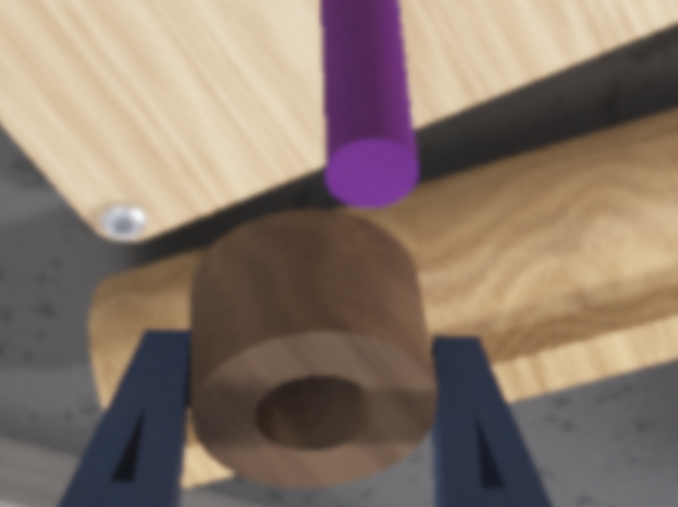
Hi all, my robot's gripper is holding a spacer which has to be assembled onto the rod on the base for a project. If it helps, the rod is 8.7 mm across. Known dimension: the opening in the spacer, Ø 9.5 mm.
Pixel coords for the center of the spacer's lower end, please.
(304, 288)

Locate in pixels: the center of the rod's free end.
(371, 174)

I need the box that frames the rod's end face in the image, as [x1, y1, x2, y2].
[325, 139, 418, 207]

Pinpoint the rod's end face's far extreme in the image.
(372, 207)

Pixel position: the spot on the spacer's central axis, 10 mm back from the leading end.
(312, 382)

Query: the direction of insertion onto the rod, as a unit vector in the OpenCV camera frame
[-0.04, -0.63, 0.78]

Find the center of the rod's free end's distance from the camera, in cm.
14.2 cm

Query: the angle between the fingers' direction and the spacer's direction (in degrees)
5 degrees

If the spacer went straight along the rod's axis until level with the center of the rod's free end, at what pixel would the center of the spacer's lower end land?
(302, 161)

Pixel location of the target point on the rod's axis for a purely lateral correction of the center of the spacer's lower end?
(380, 300)

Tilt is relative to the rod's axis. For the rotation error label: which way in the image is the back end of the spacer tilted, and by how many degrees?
Right, 3°

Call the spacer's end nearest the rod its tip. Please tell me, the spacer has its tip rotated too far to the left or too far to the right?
Too far to the left.

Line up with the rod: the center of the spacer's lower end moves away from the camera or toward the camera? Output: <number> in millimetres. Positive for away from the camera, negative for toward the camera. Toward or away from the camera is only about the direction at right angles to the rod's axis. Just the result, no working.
1.9

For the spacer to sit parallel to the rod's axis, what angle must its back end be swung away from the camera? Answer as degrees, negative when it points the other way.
-2
